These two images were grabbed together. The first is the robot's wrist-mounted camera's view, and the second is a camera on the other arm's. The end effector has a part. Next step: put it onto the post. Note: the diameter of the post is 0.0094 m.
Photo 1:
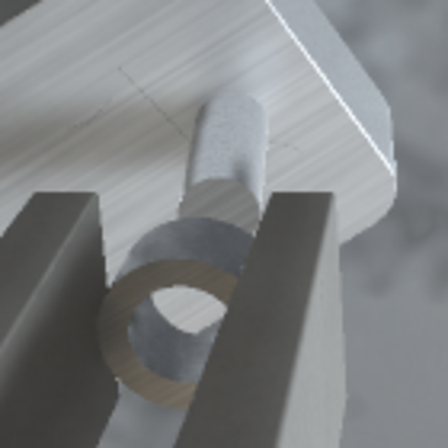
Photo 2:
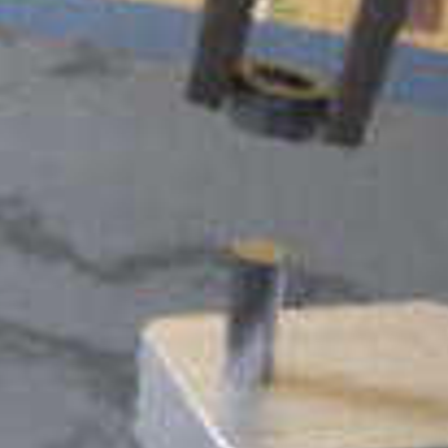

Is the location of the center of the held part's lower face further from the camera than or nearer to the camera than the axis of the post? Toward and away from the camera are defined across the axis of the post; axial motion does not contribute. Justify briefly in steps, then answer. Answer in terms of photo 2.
Photo 2: leading end at [271, 123], post at [260, 251]
Photo 1: leading end at [202, 289], post at [219, 213]
Let g be the gap along the axis, d the offset away from photo 2's camera, and s the offset to the right in photo 2
s ≈ -0.8 mm
In photo 2 it looks 21.9 mm out along the axis: 0.91 g + 0.41 d = 21.9
In photo 1 it looks 7.6 mm out along the axis: 0.46 g + 0.86 d + 0.24 s = 7.6
Solving: g = 26.3 mm, d = -5.0 mm
Final answer: Nearer

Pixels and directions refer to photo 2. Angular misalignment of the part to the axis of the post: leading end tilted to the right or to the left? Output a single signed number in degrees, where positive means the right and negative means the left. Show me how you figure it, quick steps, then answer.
Leading end at [271, 123]
10 mm back along its center line: [286, 70]
If it were straight, that would be at [278, 68]
The difference has a component of 8.2 px to the right
At about 6.06 px/mm, that's 8.2 / 6.06 = 1.4 mm
Its tail end leans asin(1.4 / 10) = 8° that way, so its leading end points to the left
Final answer: -8
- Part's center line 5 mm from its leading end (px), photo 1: [191, 315]
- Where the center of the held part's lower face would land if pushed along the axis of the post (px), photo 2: [254, 261]
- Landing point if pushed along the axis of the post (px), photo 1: [220, 174]

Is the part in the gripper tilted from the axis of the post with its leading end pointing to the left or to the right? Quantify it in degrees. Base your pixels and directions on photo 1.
8° right
